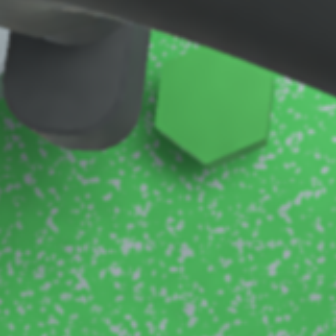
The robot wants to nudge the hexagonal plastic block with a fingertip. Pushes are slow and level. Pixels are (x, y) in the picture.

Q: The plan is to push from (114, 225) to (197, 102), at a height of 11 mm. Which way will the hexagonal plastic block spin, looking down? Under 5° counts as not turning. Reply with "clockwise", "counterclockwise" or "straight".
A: clockwise
